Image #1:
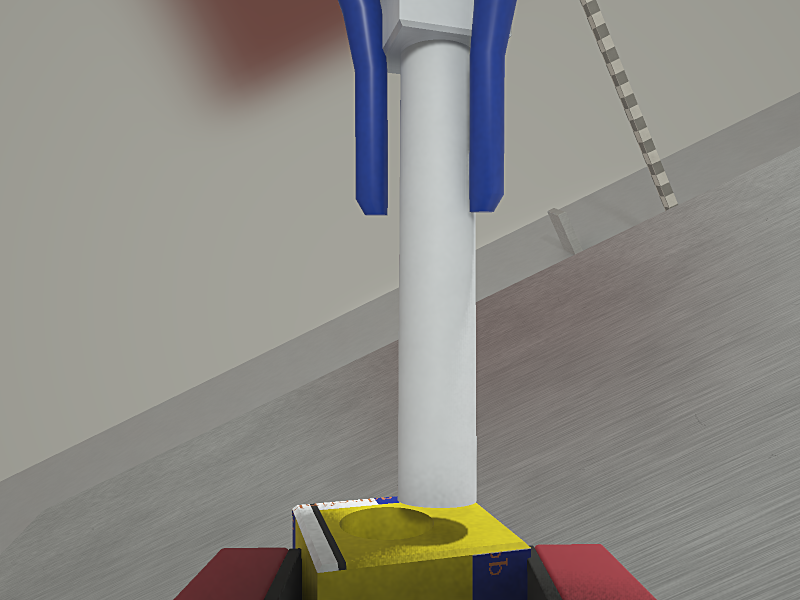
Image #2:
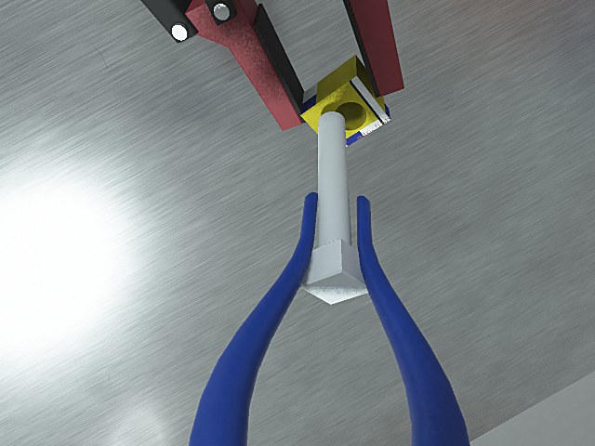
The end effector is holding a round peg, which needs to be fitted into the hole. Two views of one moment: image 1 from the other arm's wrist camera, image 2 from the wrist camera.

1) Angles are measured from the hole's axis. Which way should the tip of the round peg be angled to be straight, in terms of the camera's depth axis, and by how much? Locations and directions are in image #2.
Away from the camera, 7°

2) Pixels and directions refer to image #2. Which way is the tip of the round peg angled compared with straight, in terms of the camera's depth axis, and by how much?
Toward the camera, 7°

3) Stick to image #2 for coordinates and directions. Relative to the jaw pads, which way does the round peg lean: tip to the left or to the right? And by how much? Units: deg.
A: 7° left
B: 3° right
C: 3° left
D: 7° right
C

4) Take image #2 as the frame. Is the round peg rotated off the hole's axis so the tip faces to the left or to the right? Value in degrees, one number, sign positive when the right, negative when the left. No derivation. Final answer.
-2

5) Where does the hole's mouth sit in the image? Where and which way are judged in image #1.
(386, 522)

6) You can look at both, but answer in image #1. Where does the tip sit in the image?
(436, 499)

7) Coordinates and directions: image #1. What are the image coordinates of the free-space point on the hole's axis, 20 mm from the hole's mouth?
(386, 359)

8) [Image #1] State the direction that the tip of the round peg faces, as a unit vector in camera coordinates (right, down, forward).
[-0.01, 1.00, -0.09]

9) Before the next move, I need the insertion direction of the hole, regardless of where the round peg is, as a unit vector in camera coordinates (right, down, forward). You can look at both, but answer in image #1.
[0.00, 1.00, 0.03]

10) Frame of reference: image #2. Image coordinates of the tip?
(331, 122)

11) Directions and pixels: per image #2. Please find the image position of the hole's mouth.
(350, 116)

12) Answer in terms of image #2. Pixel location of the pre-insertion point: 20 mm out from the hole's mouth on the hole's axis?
(350, 151)

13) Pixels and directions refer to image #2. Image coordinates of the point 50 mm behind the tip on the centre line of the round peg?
(334, 241)

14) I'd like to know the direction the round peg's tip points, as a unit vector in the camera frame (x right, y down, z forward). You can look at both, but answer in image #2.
[0.03, -0.81, 0.59]

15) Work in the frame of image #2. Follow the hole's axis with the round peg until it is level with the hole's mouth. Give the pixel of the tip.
(331, 116)

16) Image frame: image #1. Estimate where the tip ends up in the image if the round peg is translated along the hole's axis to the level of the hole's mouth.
(436, 529)

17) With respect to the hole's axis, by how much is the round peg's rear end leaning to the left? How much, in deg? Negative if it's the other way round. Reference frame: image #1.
0

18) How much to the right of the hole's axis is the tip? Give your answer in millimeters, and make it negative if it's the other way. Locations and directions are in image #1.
6
